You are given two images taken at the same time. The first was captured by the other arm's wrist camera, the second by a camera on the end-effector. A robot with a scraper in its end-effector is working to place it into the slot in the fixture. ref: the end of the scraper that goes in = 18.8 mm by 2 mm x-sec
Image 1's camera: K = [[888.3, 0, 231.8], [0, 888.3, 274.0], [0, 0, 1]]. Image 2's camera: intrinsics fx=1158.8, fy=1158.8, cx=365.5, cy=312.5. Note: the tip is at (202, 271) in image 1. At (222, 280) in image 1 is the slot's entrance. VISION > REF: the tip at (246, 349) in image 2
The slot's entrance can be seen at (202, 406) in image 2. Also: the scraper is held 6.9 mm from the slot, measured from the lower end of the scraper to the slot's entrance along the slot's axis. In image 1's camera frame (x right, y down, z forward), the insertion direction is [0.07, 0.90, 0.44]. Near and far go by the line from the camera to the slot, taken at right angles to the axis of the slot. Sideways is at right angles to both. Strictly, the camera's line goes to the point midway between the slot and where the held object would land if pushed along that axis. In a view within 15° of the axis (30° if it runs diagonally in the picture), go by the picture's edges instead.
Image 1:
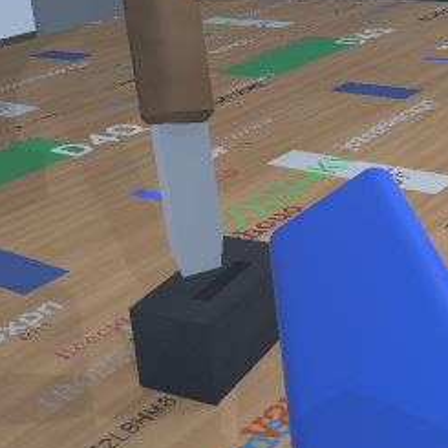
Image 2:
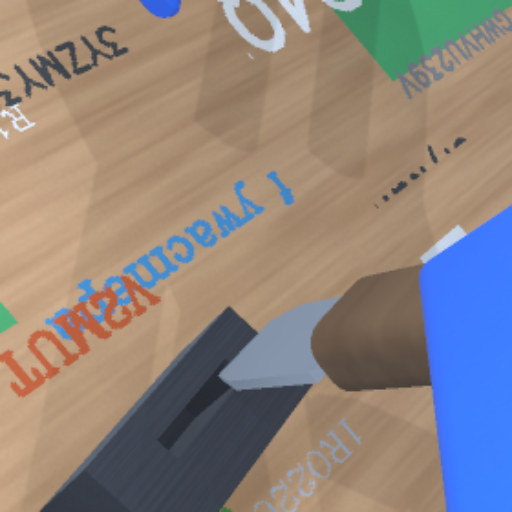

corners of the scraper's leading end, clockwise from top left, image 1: (182, 276), (217, 266), (220, 266), (186, 276)
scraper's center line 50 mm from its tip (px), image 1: (167, 44)
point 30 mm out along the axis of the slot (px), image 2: (290, 331)
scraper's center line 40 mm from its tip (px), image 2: (381, 329)
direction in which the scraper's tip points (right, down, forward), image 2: [-0.56, 0.10, 0.82]
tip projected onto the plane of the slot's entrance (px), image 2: (227, 366)
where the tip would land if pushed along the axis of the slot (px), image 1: (205, 299)
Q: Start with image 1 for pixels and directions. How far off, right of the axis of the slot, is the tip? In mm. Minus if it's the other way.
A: -4.4
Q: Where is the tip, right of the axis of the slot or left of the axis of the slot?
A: left
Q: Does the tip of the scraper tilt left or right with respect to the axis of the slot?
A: right
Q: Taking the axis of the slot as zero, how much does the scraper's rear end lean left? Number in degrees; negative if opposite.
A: 3
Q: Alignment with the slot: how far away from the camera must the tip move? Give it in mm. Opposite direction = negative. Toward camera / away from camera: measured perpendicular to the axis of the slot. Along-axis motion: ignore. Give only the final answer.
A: 8.8
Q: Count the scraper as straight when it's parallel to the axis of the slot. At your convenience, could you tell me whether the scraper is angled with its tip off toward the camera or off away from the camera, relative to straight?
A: Toward
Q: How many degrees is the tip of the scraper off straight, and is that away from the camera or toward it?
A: 20°, toward the camera
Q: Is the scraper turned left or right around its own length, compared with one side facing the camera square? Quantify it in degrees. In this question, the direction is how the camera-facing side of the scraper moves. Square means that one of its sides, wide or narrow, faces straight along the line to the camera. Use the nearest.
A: left, 35°
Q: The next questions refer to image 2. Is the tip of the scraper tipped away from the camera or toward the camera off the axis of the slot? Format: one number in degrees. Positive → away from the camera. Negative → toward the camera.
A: 14
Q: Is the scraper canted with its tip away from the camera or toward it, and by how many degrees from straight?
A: Tip away from the camera, 14°
